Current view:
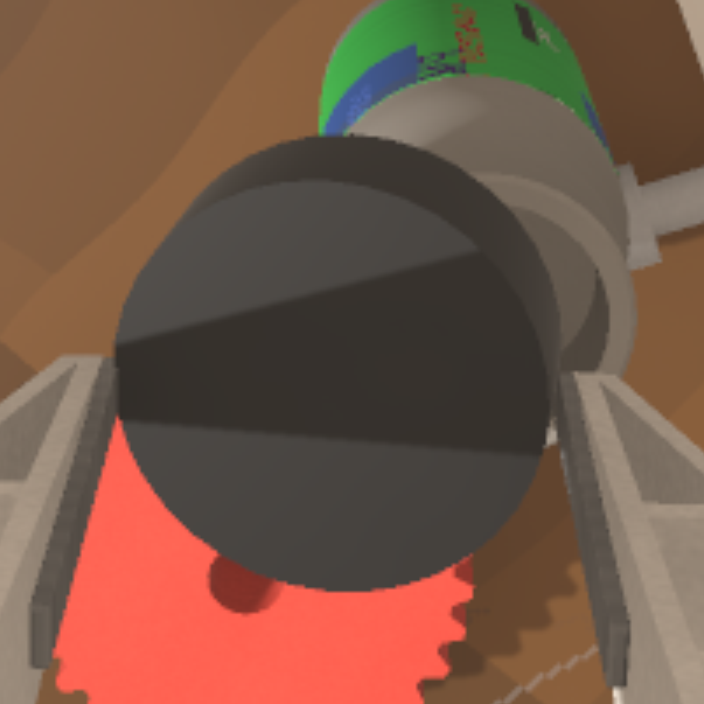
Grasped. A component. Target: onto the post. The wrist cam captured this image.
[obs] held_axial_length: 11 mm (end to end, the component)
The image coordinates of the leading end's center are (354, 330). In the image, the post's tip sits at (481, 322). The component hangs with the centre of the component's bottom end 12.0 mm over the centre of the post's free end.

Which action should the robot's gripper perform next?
Swing the component's back end 10° right, pivoting on its leading end. Shift the component 10.1 mm right and 5.1 mm farther from the camera. Then slide it straight on.
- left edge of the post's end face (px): (332, 331)
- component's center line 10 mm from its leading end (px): (329, 385)
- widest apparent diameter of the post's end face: 299 px
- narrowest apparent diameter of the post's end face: 275 px
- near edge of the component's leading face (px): (341, 132)
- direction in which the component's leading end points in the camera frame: [0.18, -0.25, 0.95]
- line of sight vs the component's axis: 25°
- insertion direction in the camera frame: [0.01, -0.26, 0.97]
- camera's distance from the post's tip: 17.1 cm
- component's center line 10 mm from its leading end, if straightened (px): (353, 387)
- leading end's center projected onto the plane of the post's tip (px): (355, 271)
